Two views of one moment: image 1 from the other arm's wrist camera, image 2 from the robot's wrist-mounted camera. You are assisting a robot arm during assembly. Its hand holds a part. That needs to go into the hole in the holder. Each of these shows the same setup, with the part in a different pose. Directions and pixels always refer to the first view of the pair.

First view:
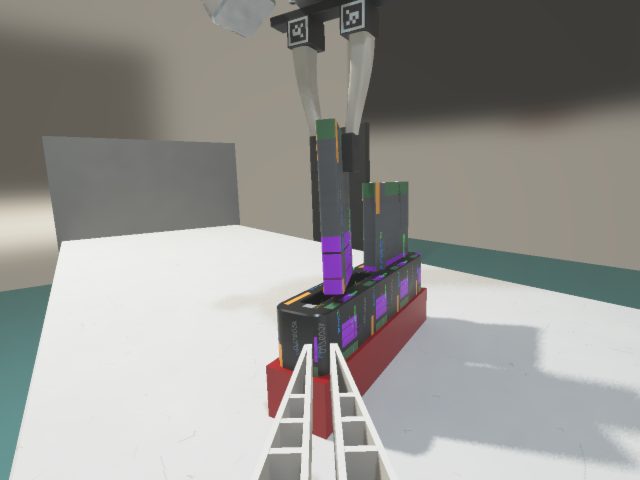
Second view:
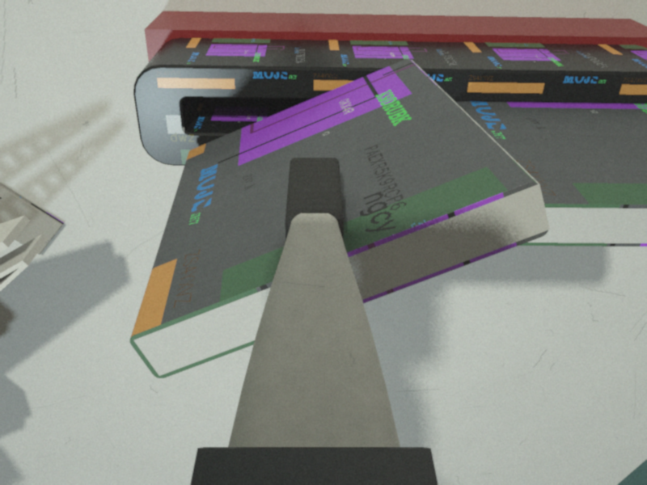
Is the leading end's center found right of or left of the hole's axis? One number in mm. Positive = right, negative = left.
0.1

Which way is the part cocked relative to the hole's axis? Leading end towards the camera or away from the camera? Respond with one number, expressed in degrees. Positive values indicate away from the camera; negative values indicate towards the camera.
-5

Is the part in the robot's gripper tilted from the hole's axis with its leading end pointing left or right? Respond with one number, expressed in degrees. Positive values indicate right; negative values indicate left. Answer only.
1

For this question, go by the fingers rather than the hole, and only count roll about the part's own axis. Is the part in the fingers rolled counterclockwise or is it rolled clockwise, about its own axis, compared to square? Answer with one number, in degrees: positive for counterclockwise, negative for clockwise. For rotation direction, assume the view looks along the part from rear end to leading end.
22

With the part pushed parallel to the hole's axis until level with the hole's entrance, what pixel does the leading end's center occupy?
(340,286)

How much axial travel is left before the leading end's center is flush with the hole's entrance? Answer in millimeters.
3.6 mm

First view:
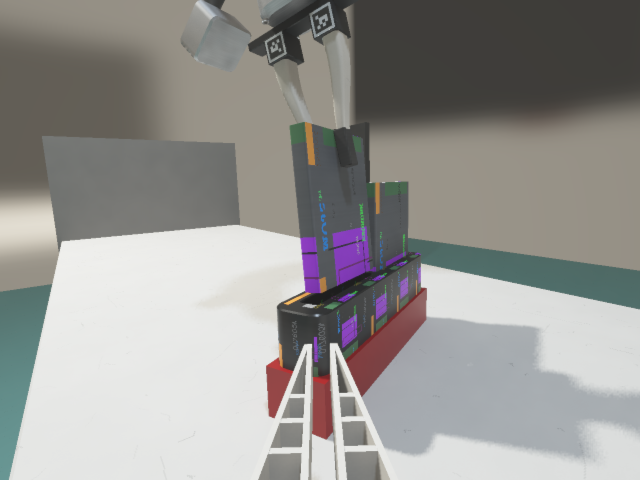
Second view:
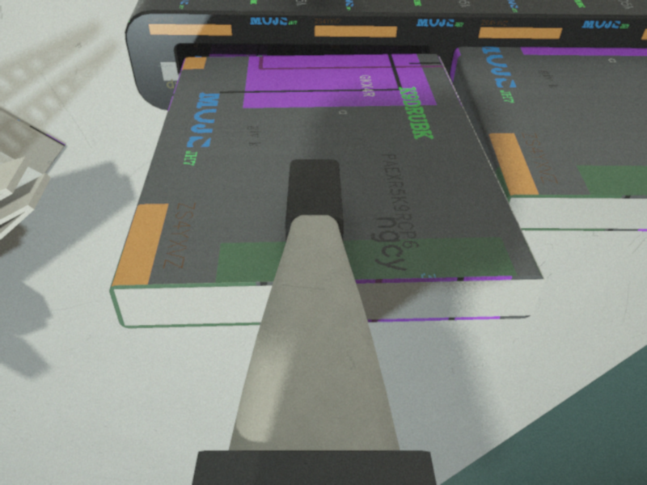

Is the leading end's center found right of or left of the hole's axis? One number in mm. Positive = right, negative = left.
2.0

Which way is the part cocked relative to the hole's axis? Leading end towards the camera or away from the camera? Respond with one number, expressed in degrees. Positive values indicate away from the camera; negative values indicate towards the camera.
-4

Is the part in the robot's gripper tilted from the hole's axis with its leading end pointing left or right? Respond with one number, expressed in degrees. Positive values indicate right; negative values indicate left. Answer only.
4

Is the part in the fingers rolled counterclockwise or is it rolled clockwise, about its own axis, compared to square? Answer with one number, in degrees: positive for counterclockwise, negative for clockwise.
0

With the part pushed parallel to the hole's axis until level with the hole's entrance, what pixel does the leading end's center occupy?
(343,285)

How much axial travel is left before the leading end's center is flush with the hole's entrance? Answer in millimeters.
4.5 mm

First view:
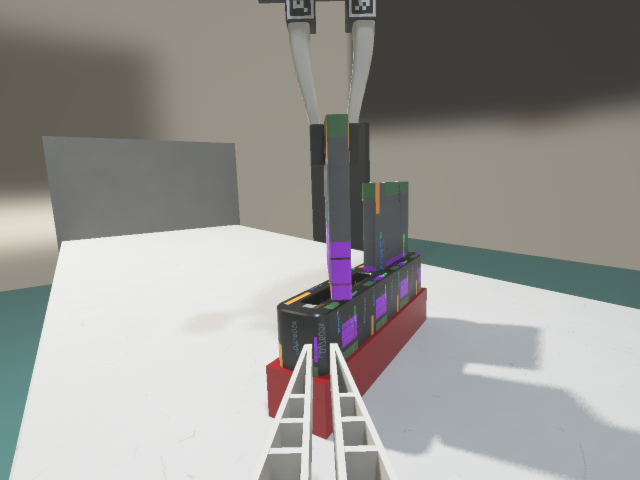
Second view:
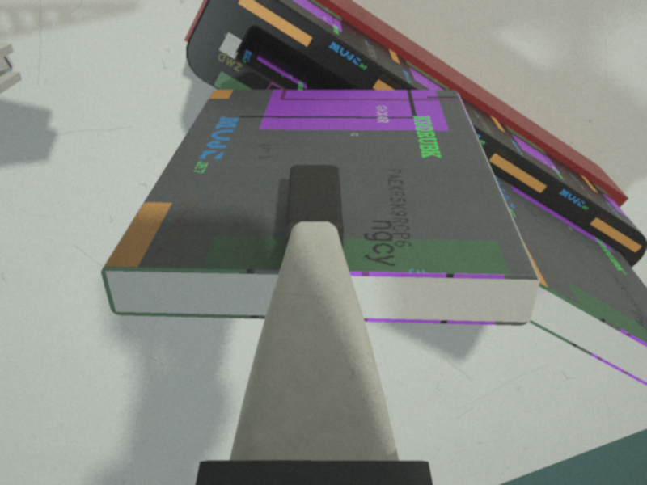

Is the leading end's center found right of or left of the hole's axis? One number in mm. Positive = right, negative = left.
-2.0

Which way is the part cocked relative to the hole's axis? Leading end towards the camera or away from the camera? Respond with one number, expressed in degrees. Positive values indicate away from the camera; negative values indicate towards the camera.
3

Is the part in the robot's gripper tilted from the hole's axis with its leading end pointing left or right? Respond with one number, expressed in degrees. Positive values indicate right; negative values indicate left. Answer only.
0

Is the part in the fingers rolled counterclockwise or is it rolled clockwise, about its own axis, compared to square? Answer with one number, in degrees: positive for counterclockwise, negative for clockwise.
1

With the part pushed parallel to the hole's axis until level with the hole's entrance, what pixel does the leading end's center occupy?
(337,288)

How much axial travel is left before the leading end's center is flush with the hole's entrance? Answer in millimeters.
7.7 mm

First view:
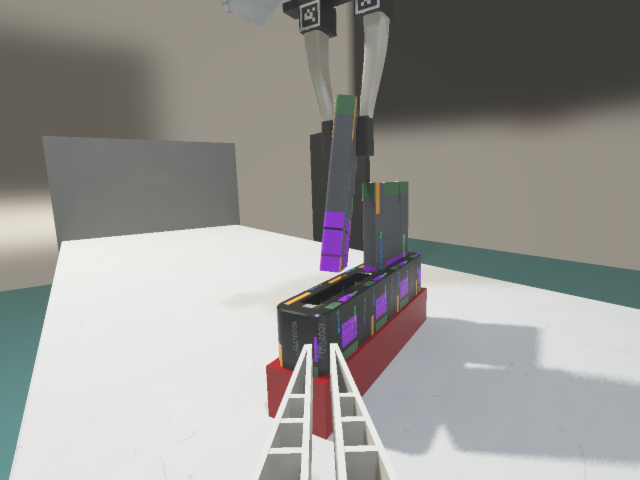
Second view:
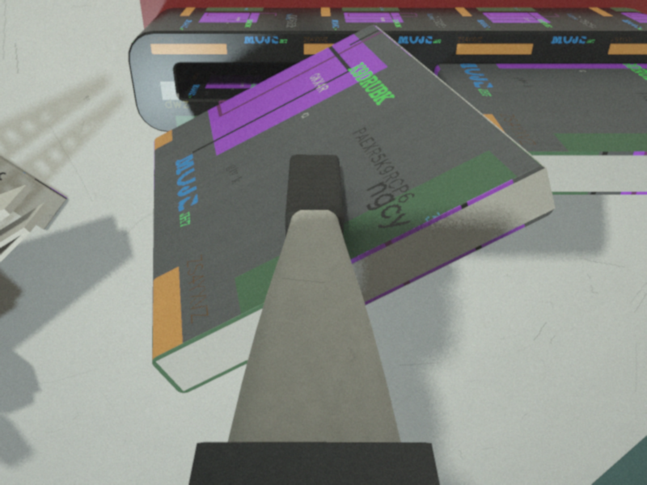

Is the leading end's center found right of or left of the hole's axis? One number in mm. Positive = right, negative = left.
-3.2

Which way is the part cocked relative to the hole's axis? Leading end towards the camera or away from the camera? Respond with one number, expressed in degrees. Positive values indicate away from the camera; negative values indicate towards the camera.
-10

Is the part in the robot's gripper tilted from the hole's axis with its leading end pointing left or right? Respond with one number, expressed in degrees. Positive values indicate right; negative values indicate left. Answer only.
-7

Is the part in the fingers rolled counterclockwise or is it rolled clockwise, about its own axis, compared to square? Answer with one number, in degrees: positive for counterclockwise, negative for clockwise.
24

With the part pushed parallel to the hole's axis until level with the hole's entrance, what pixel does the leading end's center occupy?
(335,288)

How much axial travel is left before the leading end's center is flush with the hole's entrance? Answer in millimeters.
14.4 mm

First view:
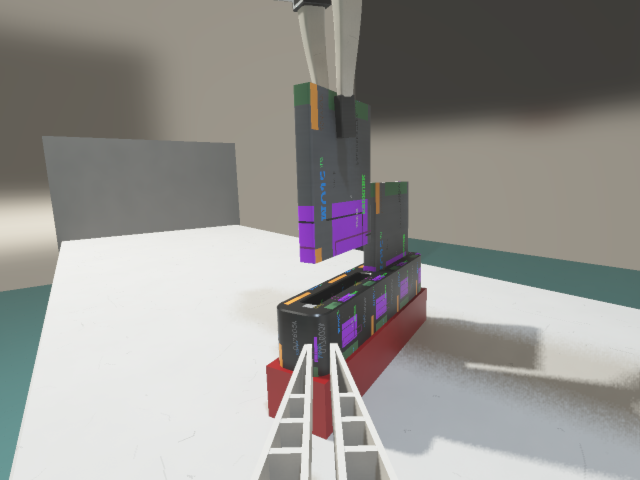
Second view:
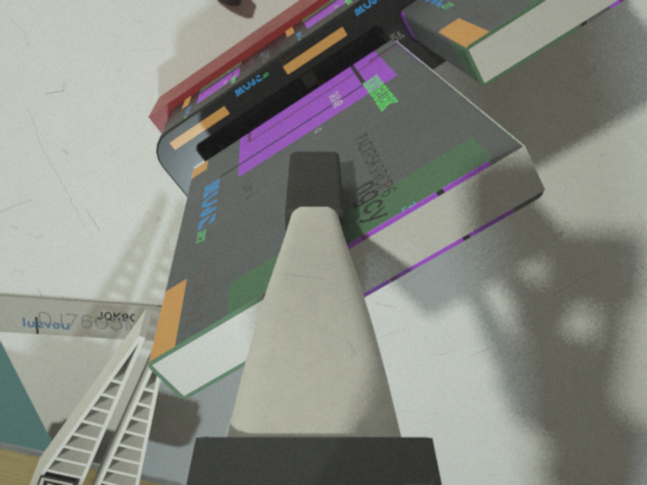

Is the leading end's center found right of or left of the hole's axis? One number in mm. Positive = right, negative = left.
0.0

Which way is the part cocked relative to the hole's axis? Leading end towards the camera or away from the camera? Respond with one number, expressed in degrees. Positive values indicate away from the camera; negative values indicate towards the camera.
0

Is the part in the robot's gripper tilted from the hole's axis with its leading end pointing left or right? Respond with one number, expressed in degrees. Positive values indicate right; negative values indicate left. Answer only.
0

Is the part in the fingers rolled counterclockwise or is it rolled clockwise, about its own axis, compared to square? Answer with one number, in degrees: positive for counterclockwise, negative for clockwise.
32

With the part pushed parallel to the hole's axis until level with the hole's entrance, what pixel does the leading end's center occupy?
(340,286)

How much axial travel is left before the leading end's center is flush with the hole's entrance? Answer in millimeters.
24.8 mm
